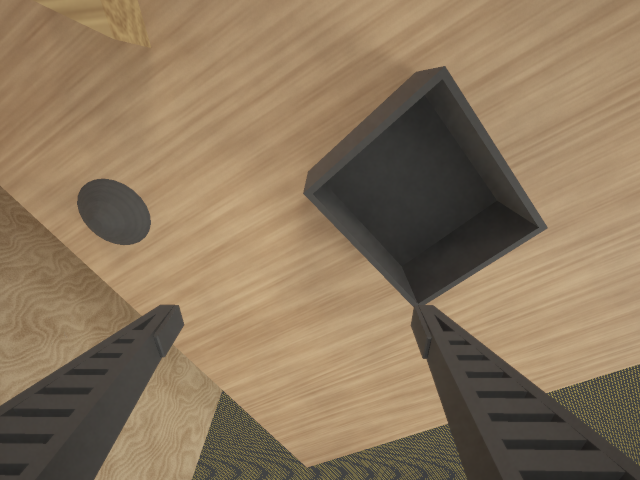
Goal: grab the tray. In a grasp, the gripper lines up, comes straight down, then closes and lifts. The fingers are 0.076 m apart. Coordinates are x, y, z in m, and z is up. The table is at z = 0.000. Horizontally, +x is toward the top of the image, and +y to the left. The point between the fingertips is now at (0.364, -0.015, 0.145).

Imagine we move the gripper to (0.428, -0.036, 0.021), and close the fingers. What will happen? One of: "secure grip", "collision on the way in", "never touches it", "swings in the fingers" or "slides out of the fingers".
collision on the way in

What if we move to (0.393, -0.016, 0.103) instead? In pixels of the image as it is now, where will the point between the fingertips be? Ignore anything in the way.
(306, 191)

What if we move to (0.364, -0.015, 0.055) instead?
(309, 213)
